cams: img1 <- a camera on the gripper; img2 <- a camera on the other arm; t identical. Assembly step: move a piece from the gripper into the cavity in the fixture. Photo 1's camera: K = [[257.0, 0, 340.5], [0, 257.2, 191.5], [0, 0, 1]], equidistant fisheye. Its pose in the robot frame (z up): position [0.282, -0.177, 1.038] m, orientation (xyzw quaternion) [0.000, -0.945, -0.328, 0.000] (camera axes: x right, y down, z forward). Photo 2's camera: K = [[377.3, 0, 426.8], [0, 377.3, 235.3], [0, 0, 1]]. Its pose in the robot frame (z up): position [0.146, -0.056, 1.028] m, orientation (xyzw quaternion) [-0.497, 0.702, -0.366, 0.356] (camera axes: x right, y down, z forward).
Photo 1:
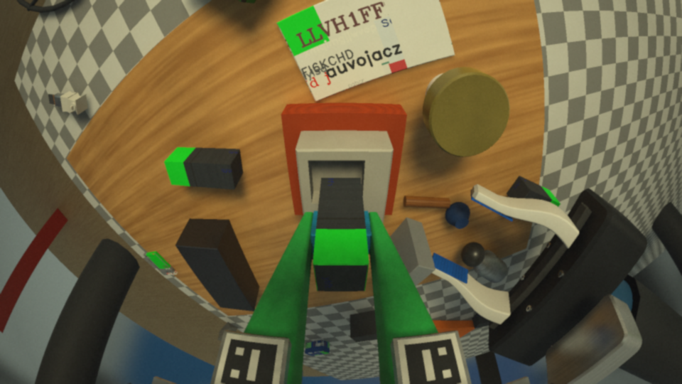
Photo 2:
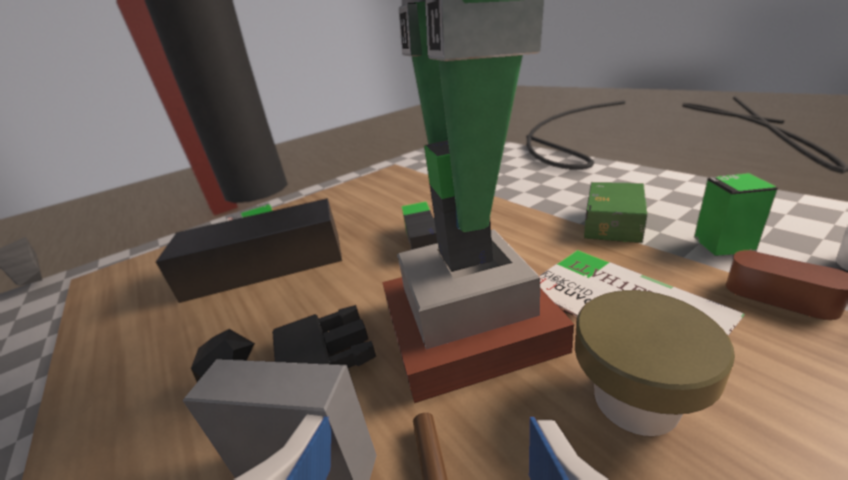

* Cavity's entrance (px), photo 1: [336, 183]
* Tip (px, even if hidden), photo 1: [341, 192]
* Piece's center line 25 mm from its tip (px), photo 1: [341, 229]
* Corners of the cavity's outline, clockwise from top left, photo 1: [307, 160], [365, 160], [362, 203], [311, 203]
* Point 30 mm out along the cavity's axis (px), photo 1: [335, 227]
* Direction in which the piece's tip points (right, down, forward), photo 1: [0.00, -0.62, 0.78]
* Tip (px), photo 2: [464, 256]
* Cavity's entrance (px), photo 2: [472, 255]
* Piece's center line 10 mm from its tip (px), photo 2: [462, 237]
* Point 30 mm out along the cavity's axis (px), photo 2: [467, 195]
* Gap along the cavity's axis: 2.0 mm
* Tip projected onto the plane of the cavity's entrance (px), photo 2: [465, 260]
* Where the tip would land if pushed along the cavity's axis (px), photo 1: [341, 190]
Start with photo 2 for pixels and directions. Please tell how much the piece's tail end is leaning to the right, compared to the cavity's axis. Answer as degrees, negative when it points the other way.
-0.1
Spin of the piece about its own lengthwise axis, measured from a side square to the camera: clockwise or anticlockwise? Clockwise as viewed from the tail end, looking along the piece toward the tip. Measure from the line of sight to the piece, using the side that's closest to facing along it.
Anticlockwise
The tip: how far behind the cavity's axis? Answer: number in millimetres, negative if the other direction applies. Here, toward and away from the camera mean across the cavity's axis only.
-3.3
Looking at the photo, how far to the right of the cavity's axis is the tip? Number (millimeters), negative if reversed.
-3.5
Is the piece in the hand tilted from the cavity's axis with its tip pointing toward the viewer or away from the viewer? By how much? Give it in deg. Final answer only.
0.0 degrees
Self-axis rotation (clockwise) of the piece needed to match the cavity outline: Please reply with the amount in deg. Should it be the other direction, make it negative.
0.0
